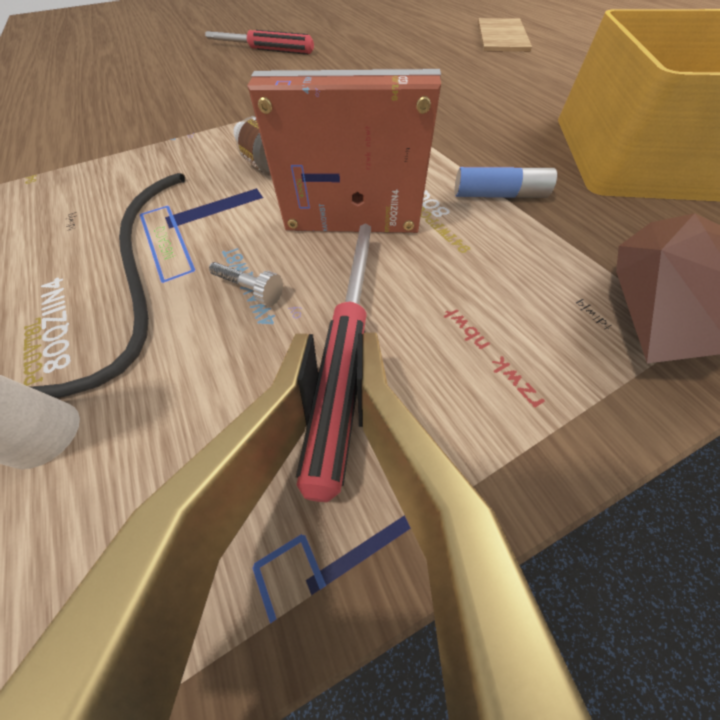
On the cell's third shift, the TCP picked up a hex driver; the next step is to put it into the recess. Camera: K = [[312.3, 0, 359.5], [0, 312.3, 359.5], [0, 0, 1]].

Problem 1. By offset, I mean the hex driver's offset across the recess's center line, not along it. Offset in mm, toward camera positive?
-9 mm

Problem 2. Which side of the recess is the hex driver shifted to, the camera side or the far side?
The far side, 9 mm.

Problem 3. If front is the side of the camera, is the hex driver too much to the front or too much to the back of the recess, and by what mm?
Too much to the back, 9 mm.

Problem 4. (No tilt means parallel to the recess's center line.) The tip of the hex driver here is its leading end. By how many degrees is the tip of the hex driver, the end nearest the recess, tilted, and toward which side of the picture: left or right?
4° to the right

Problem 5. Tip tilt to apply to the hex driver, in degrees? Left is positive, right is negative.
+4°

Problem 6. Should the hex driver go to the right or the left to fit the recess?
It should go to the left.

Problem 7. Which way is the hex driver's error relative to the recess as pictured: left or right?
Right

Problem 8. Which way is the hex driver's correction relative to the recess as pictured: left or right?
Left
